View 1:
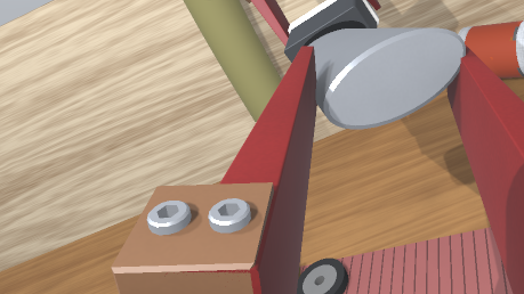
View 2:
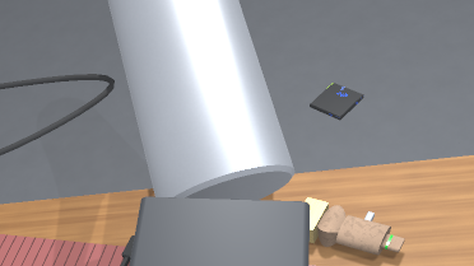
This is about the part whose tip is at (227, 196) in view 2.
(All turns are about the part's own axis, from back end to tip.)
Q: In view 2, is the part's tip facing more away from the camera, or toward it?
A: Toward
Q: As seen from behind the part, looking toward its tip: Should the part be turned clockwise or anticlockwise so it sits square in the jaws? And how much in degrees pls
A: Clockwise, 25 degrees
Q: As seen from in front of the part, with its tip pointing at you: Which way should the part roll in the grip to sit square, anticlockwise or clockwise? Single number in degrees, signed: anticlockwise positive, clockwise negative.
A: +25
